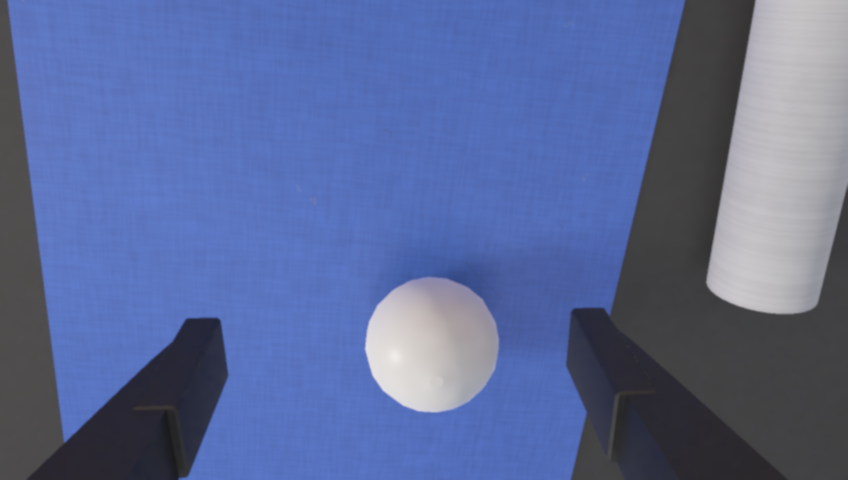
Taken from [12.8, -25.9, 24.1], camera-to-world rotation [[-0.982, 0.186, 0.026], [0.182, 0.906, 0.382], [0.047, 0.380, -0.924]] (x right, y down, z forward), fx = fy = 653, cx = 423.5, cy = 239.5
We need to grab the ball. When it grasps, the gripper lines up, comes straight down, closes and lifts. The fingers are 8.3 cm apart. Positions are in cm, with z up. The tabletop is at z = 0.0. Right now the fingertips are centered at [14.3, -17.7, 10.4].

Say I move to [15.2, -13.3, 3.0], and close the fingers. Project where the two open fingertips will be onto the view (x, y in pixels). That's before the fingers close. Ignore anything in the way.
[283, 346] and [505, 340]

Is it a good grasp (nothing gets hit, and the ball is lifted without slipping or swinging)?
Yes.
